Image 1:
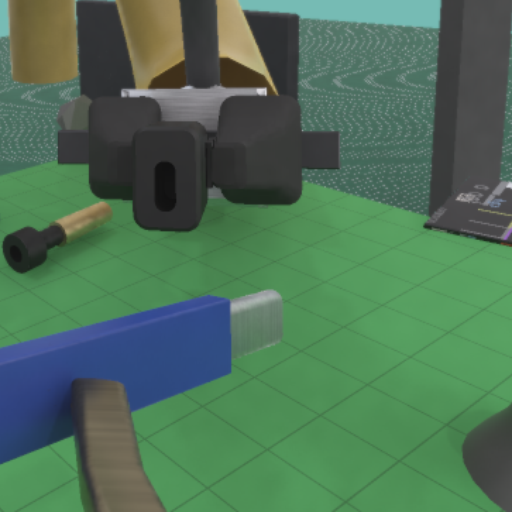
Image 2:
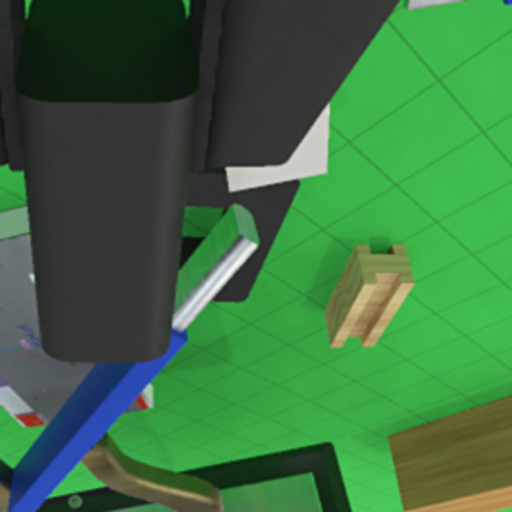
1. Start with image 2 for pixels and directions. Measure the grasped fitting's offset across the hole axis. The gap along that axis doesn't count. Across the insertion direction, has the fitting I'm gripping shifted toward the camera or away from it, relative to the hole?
It has shifted away from the camera.
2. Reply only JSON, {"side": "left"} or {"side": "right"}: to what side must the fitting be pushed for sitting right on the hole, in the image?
{"side": "left"}
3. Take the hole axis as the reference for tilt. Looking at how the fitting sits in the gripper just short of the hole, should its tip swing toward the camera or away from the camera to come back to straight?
Its tip should swing 8° toward the camera.
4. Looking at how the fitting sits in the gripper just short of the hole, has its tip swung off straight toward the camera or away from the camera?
Its tip has swung 8° away from the camera.
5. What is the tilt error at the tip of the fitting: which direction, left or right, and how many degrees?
Right, 29°
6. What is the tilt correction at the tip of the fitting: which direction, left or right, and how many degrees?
Left, 29°
